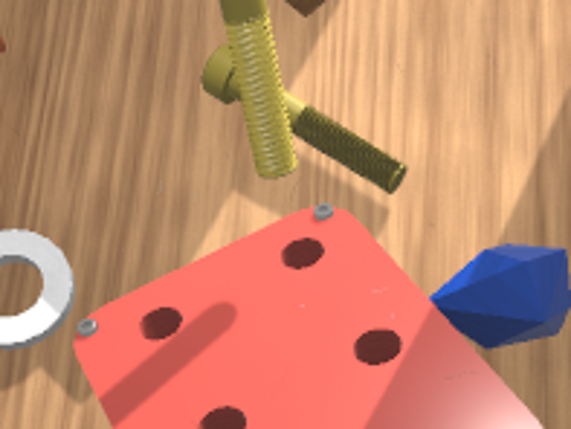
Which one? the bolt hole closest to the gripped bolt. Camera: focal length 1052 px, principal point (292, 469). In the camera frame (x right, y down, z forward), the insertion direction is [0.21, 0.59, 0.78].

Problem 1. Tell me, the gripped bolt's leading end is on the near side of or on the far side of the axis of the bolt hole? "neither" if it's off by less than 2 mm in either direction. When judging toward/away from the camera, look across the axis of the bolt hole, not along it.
far side
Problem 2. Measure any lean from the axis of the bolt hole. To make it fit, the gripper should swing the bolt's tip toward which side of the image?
Right
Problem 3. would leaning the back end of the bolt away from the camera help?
no
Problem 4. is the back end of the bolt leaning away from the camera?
yes
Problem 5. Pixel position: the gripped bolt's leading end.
(276, 169)
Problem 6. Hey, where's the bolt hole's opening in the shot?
(302, 253)
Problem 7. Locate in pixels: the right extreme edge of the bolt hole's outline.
(323, 247)
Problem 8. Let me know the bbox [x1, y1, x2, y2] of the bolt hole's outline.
[280, 238, 324, 268]
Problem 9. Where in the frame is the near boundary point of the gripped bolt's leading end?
(279, 177)
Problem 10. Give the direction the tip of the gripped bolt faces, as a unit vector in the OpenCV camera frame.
[0.18, 0.75, 0.64]
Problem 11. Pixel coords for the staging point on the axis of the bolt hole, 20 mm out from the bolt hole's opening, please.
(284, 187)
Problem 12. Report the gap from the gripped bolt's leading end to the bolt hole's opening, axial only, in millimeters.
21.8
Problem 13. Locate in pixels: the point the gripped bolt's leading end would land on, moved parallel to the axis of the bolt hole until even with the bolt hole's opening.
(296, 241)
